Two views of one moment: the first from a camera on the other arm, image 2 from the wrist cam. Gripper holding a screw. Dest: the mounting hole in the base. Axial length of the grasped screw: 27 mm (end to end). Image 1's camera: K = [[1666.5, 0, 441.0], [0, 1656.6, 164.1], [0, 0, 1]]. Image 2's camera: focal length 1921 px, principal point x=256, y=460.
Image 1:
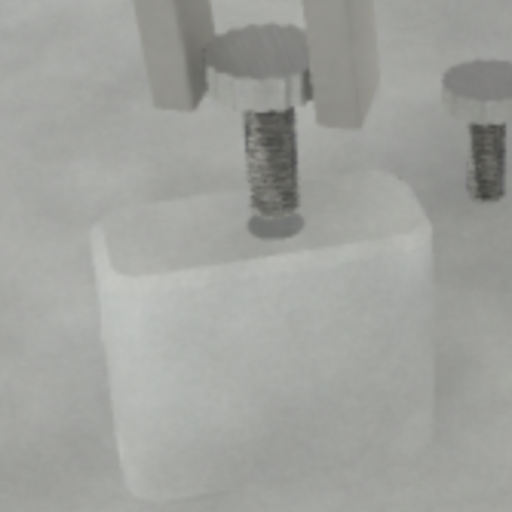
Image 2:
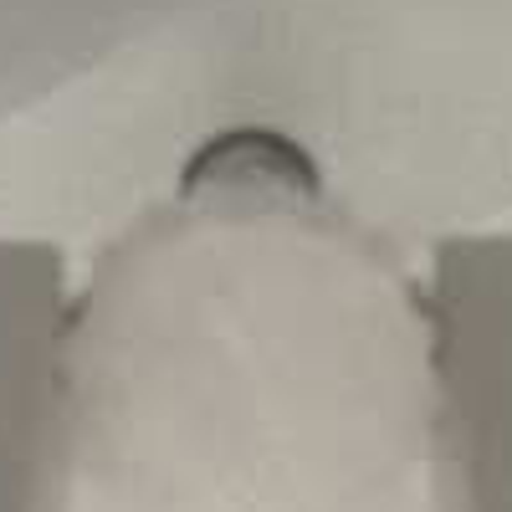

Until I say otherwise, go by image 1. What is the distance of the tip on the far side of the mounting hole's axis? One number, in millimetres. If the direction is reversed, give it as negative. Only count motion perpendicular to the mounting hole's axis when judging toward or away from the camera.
+1
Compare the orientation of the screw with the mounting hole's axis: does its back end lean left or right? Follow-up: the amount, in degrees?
0°
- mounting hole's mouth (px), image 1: x=275, y=224
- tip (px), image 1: x=274, y=206
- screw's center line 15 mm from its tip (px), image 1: x=269, y=123
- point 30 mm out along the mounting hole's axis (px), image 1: x=265, y=54
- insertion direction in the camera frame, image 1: [0.00, 0.87, 0.50]
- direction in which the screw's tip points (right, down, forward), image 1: [0.00, 0.87, 0.50]
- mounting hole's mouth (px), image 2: x=250, y=196
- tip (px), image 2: x=248, y=205
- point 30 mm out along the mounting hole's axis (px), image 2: x=253, y=404
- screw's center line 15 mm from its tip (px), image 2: x=249, y=300
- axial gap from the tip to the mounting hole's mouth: 3 mm
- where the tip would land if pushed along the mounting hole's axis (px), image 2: x=248, y=189
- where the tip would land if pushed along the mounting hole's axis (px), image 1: x=275, y=222
